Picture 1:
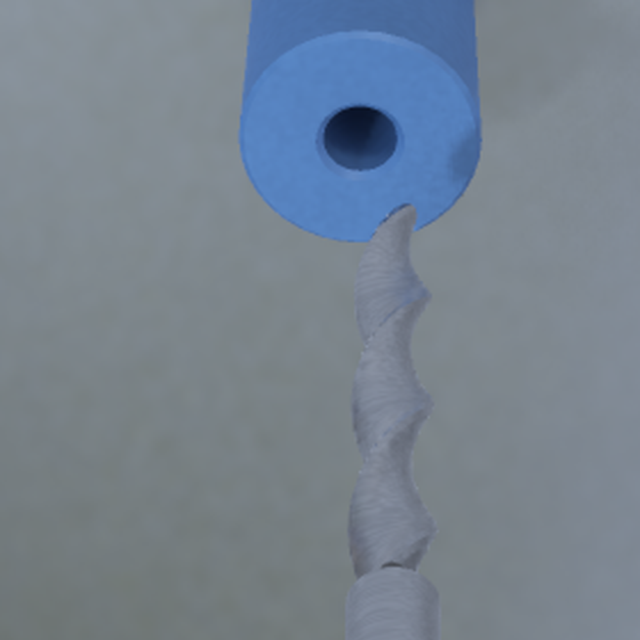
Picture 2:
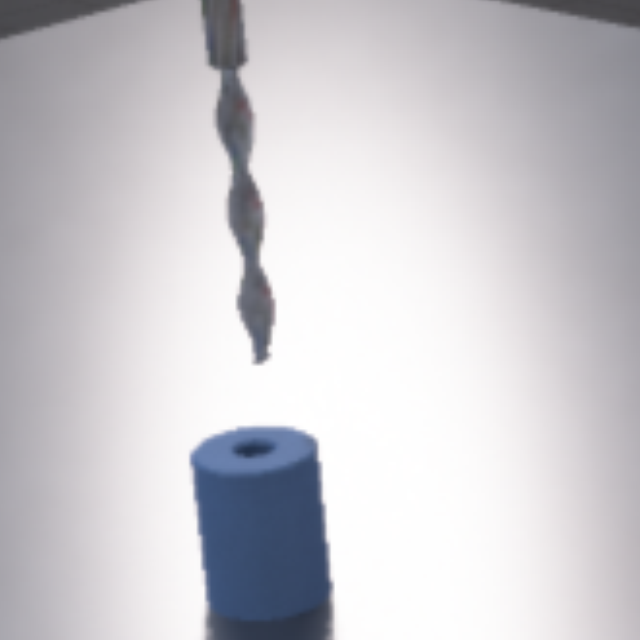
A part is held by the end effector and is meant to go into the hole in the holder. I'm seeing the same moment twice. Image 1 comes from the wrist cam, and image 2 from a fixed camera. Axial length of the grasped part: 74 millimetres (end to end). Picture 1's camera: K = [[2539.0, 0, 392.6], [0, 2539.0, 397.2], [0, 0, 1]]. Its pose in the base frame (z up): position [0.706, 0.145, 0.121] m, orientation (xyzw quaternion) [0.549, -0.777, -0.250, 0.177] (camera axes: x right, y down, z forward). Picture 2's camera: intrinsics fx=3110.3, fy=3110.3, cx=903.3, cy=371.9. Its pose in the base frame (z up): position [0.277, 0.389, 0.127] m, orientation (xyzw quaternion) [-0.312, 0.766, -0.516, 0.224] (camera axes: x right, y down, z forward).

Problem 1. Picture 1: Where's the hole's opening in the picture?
x=360, y=142
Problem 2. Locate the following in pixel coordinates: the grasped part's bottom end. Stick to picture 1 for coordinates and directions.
x=393, y=233
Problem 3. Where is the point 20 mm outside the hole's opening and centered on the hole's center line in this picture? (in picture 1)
x=357, y=296
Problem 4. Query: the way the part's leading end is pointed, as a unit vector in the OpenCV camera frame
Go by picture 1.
[0.00, -0.54, 0.84]
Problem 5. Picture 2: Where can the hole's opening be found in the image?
x=254, y=447
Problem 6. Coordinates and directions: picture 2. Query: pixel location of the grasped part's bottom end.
x=262, y=359
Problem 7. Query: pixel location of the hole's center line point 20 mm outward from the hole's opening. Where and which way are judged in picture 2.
x=240, y=311
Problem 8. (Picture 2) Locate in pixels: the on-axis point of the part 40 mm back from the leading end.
x=229, y=72
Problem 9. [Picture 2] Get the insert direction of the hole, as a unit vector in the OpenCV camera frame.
[0.02, 0.93, 0.37]
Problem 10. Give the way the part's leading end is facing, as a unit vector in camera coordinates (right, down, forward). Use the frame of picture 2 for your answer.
[0.04, 0.94, 0.32]
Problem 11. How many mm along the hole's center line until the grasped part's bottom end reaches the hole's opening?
12.5 mm
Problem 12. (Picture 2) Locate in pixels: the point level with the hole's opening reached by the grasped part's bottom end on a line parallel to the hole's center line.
x=271, y=444
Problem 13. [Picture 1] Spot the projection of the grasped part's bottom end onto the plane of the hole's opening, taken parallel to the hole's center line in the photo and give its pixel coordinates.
x=393, y=140
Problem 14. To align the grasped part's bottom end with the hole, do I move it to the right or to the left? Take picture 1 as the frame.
left
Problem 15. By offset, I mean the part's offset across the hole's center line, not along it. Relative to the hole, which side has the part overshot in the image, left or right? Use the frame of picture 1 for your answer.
Right
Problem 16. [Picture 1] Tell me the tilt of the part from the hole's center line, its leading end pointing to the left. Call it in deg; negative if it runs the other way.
0.0
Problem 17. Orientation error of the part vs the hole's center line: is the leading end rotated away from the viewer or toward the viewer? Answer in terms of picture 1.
away
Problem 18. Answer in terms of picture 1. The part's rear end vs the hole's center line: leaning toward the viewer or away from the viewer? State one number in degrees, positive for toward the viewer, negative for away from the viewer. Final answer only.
2.9
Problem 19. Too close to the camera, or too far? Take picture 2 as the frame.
Too far.
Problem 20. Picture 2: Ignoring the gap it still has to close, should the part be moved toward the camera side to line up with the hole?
Yes
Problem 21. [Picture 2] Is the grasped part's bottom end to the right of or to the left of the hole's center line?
right
